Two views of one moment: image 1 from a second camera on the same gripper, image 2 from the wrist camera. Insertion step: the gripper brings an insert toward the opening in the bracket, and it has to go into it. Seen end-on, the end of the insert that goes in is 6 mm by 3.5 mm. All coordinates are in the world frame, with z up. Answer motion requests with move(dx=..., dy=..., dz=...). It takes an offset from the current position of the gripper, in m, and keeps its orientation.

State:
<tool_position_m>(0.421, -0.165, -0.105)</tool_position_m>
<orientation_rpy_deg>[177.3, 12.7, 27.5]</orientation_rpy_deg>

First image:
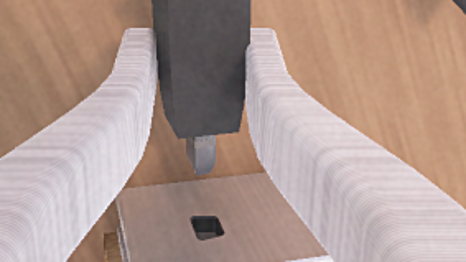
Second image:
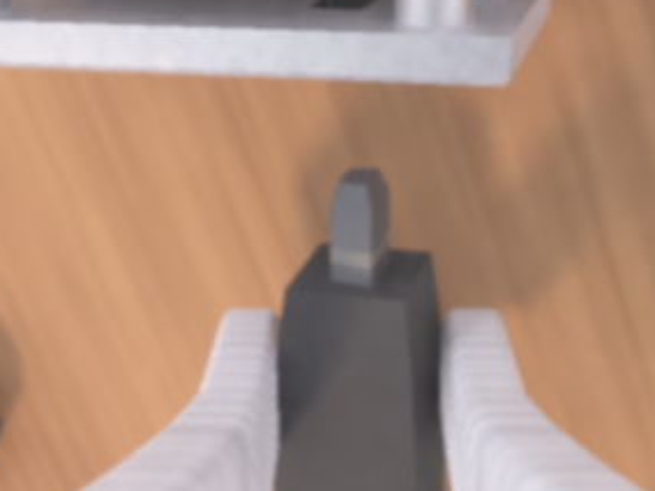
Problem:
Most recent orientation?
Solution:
[177.3, 12.7, 27.5]

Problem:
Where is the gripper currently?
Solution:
(0.421, -0.165, -0.105)
